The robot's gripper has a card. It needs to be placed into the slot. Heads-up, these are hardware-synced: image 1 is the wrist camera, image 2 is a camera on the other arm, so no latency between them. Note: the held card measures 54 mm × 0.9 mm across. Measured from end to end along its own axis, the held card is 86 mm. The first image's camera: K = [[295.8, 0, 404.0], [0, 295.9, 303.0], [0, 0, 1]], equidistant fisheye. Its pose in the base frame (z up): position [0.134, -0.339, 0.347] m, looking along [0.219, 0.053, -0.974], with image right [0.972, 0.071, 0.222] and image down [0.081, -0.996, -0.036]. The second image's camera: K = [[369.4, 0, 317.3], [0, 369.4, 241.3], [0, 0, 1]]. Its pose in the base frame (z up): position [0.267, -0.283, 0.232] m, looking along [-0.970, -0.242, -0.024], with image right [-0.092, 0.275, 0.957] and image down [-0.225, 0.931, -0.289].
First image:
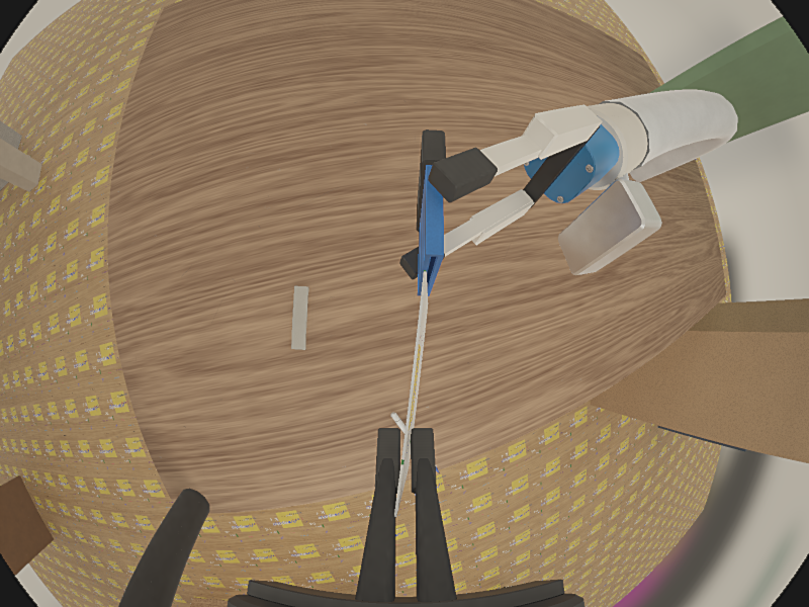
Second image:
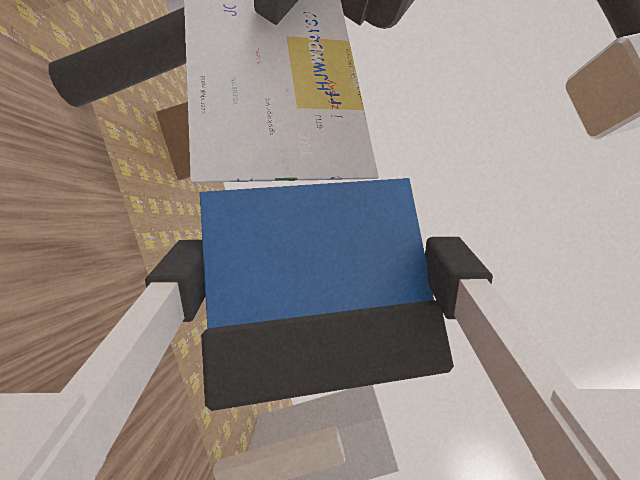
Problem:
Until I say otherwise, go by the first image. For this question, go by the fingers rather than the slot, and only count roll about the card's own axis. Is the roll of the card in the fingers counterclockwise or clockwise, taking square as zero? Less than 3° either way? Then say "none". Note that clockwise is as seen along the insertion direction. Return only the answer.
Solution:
counterclockwise
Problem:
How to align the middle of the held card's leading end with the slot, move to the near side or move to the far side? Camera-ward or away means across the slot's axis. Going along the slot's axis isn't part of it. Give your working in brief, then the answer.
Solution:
The first image: tip at [426, 289], slot at [427, 280]
The second image: tip at [290, 180], slot at [308, 188]
Let g be the gap along the axis, d the offset away from the first image's camera, and s the offset to the right in the first image
s ≈ -0.5 mm
In the first image it looks 4.1 mm out along the axis: 0.96 g + 0.28 d = 4.1
In the second image it looks -4.7 mm across the axis (right is positive): -0.97 d + 0.23 s = -4.7
Solving: g = 2.9 mm, d = 4.7 mm
So: near side
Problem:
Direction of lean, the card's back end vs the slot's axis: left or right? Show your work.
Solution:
Tip at [426, 289]
50 mm back along its center line: [412, 408]
If it were straight, that would be at [422, 409]
The difference has a component of 9.8 px left
At about 2.45 px/mm, that's 9.8 / 2.45 = 4.0 mm
Its back end leans asin(4.0 / 50) = 5° that way, so its tip points right
So: left
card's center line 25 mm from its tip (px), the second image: [281, 107]
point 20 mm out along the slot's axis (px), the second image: [300, 126]
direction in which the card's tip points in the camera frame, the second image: [0.14, 0.94, -0.31]
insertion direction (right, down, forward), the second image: [0.13, 0.96, -0.24]
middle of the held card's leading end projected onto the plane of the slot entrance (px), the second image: [291, 190]
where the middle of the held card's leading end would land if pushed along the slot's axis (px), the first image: [426, 283]
